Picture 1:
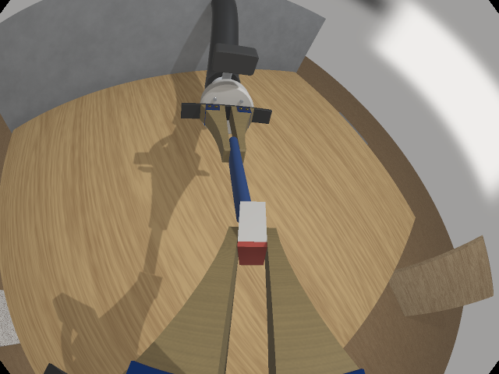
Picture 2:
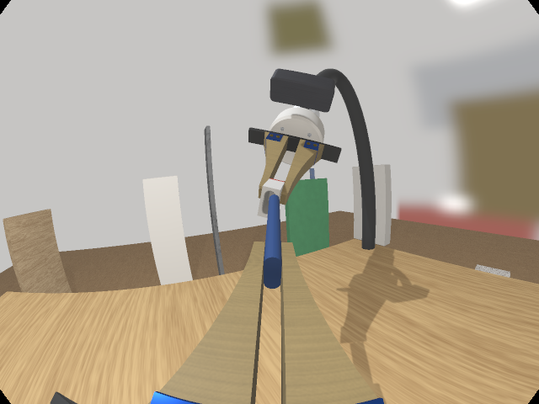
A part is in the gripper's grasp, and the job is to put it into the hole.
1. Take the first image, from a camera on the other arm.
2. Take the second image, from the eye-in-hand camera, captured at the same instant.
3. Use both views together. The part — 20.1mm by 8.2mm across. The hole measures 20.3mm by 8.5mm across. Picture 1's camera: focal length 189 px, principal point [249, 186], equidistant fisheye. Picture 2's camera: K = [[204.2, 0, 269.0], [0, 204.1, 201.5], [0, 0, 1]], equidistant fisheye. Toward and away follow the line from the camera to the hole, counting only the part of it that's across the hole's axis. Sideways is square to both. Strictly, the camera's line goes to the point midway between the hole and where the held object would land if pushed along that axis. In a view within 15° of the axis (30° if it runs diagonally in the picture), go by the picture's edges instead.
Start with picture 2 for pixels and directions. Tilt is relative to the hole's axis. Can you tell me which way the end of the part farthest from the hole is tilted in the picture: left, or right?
Right
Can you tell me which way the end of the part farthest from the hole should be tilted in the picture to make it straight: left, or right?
Left
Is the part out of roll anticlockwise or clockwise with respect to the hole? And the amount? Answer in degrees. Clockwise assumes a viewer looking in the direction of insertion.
10° anticlockwise
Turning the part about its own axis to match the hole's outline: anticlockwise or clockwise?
Clockwise
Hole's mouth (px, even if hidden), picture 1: [252, 214]
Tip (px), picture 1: [244, 214]
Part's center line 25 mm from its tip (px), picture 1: [239, 186]
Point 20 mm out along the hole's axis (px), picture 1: [252, 191]
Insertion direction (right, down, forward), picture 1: [-0.02, 0.72, -0.69]
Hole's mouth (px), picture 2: [268, 203]
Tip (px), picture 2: [274, 206]
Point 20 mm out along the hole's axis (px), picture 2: [262, 212]
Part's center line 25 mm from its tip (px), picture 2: [273, 220]
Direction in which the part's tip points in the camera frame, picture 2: [0.03, -0.38, 0.93]
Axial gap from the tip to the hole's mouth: 1.1 mm
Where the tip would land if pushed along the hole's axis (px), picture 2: [274, 205]
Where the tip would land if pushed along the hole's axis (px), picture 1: [244, 215]
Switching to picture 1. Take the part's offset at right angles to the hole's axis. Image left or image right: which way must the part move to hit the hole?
Image right
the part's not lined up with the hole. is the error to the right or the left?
to the left
